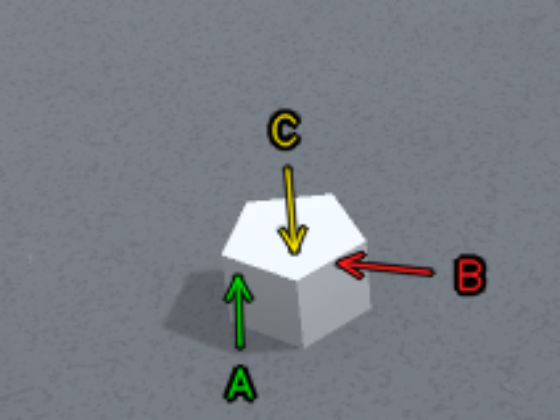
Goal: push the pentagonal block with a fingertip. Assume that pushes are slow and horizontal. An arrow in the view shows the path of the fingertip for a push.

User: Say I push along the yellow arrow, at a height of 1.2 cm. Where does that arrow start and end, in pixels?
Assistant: From [287, 168] to [294, 250]

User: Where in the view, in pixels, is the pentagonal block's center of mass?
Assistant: [296, 267]

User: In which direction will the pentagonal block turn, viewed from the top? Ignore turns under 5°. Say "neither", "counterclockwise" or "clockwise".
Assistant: neither
